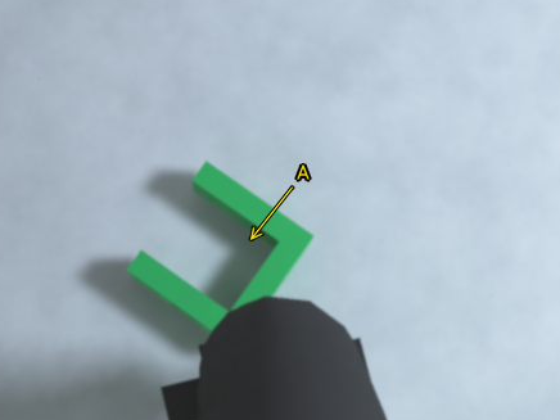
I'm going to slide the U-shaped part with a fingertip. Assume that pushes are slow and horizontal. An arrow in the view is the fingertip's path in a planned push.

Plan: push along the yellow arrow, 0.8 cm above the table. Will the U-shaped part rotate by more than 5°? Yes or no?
No
